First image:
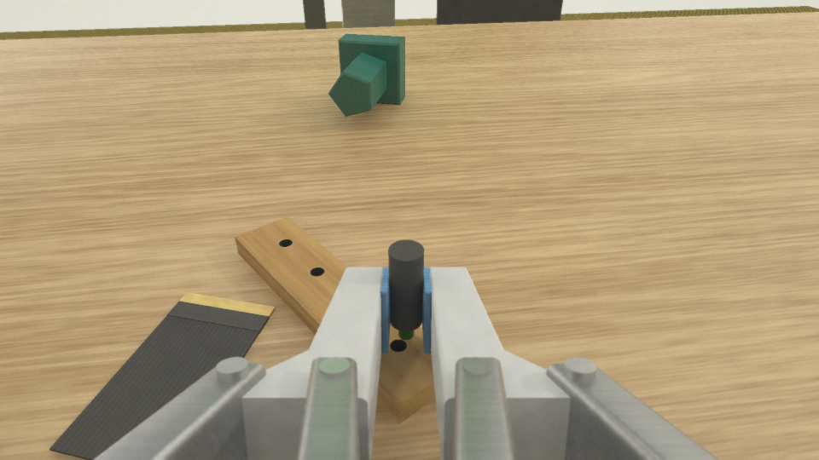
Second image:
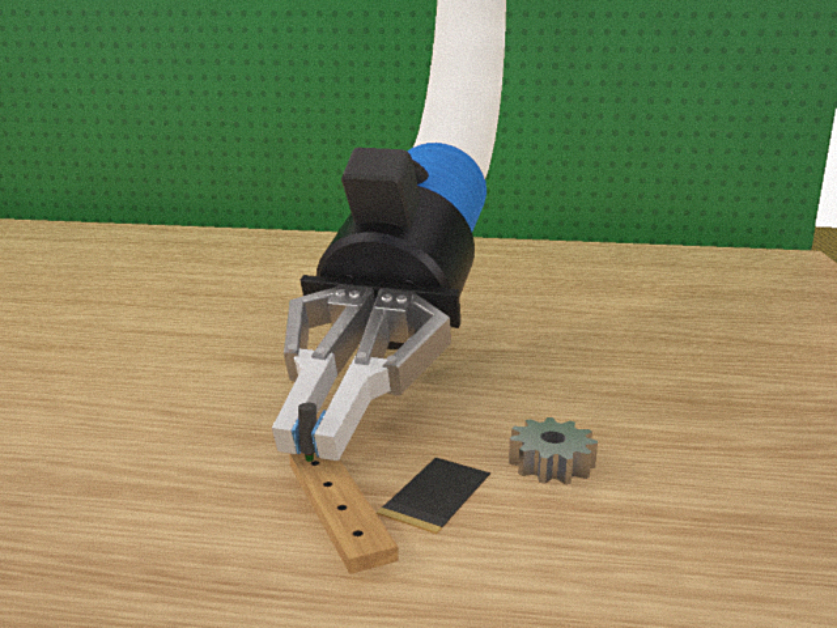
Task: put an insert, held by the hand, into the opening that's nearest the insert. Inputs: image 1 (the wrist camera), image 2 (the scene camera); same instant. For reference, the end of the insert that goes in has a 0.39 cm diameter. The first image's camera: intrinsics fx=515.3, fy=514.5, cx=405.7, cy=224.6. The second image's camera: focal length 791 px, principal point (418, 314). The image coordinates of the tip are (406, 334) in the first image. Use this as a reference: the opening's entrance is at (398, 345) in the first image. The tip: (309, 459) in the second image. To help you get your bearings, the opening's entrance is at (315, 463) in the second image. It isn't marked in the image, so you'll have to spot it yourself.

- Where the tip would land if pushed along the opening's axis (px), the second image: (309, 464)
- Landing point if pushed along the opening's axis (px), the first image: (406, 341)
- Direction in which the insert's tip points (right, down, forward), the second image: [-0.01, 0.94, 0.34]

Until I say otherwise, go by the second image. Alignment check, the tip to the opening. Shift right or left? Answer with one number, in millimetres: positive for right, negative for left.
2

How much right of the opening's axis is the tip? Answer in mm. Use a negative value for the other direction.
-2
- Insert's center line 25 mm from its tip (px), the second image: (307, 409)

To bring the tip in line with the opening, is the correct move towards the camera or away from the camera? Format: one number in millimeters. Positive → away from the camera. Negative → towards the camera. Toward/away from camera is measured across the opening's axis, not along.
1
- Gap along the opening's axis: 2 mm
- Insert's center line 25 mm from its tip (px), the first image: (406, 255)

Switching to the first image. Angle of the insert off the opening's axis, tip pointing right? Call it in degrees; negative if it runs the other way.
0
